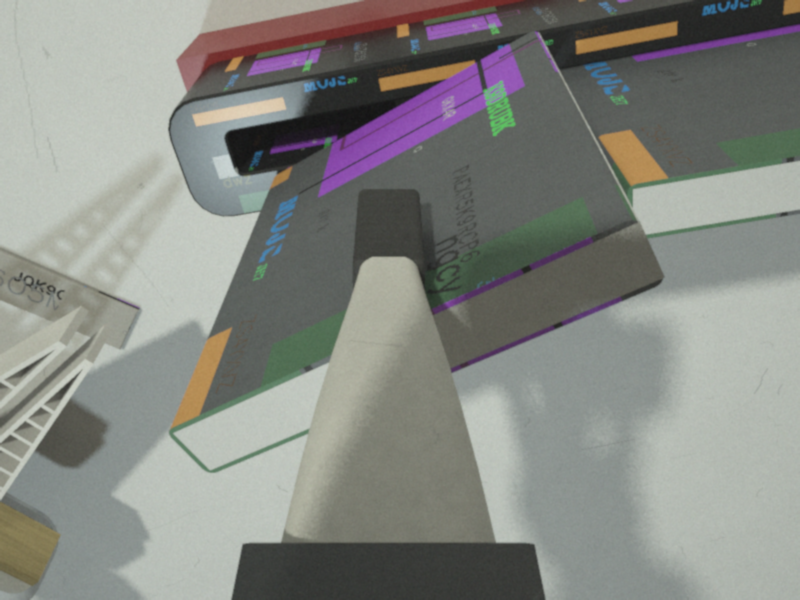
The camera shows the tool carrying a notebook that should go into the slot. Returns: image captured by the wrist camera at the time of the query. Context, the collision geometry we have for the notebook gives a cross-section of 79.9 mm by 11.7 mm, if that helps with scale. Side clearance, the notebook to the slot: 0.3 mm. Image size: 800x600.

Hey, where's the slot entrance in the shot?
[374, 128]
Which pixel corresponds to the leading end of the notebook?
[406, 126]
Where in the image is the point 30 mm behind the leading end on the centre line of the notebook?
[404, 173]
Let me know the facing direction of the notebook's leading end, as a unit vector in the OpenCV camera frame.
[0.04, -0.55, 0.83]
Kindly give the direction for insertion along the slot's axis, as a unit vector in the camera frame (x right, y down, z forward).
[0.00, -0.55, 0.84]
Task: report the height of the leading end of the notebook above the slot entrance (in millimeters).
4 mm
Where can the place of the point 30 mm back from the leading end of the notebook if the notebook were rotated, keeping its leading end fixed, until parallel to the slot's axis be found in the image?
[409, 172]
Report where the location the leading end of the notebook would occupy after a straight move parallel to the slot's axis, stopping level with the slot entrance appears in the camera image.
[406, 121]
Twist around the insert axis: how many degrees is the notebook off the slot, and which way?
20°, counterclockwise
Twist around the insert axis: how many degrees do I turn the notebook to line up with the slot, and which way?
20°, clockwise
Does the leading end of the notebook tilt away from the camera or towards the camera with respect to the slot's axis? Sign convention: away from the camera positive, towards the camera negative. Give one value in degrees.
0
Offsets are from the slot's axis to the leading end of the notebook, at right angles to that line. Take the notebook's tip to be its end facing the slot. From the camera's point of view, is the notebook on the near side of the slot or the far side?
The near side.
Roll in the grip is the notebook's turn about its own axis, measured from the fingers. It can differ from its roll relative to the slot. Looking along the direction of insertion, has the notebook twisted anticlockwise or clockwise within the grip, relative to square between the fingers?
anticlockwise
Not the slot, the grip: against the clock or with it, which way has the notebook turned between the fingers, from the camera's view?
against
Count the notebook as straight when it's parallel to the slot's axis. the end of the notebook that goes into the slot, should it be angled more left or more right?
left
